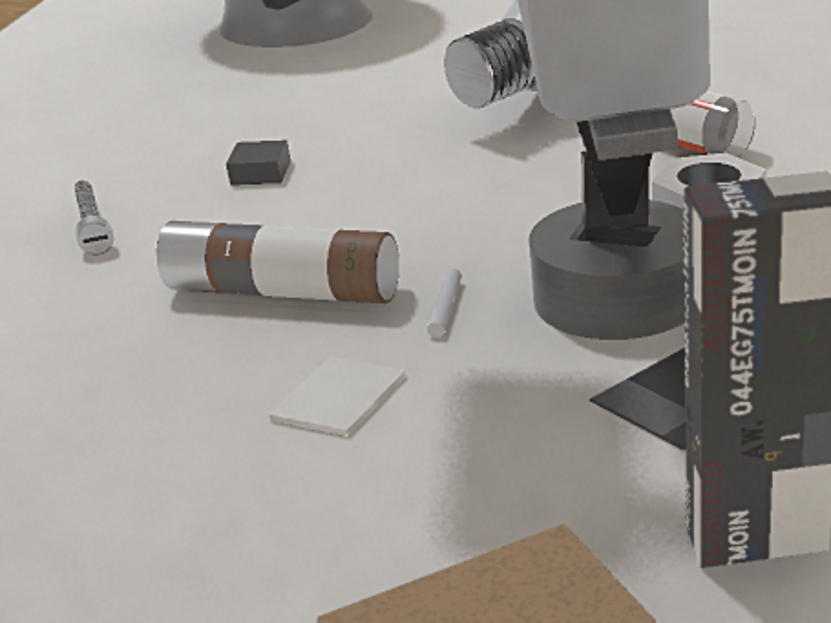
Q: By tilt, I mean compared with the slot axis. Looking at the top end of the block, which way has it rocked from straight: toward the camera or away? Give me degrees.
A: Away from the camera, 9°
